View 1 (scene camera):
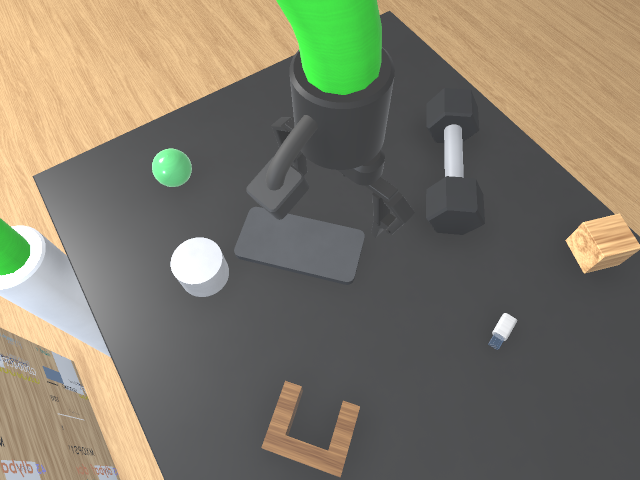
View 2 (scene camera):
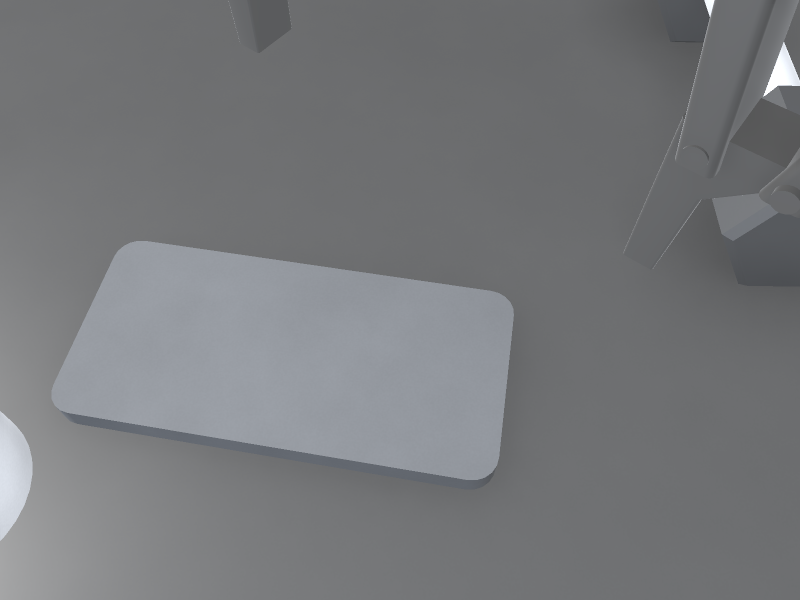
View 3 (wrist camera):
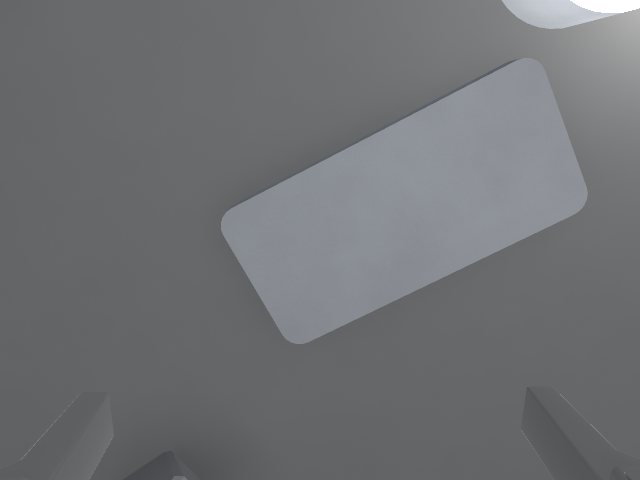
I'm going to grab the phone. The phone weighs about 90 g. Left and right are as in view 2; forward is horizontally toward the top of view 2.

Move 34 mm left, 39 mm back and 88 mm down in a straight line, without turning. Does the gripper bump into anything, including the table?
No
